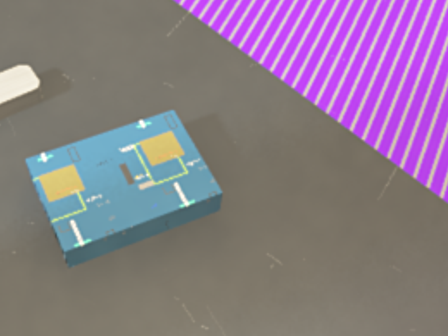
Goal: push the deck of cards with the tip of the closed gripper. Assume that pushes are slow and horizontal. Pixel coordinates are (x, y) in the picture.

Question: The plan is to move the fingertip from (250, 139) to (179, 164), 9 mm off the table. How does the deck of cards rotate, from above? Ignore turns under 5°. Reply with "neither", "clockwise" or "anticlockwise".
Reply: neither
